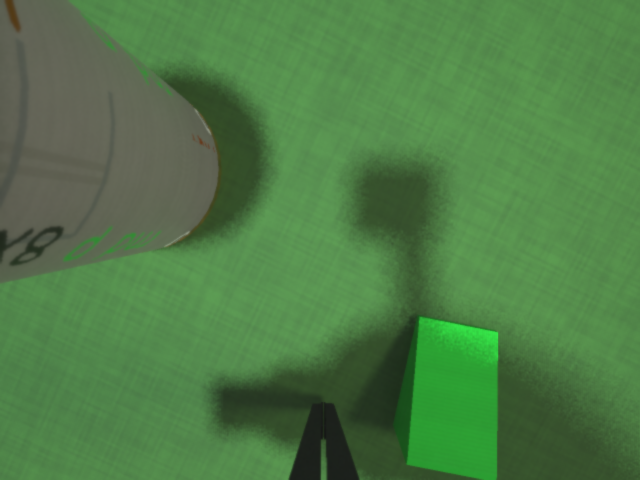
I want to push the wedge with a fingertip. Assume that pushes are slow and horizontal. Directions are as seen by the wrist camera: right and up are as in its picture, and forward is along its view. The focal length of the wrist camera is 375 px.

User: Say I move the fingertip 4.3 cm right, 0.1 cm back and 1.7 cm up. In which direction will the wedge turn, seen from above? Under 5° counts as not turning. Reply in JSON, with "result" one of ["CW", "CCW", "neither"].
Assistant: {"result": "CW"}

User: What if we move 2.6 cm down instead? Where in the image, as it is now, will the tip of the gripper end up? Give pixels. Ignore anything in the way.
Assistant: (323, 472)

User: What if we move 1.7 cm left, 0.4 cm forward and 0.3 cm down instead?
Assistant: (283, 410)

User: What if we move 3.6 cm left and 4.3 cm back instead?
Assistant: (200, 475)

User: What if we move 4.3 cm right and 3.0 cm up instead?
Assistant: (428, 334)
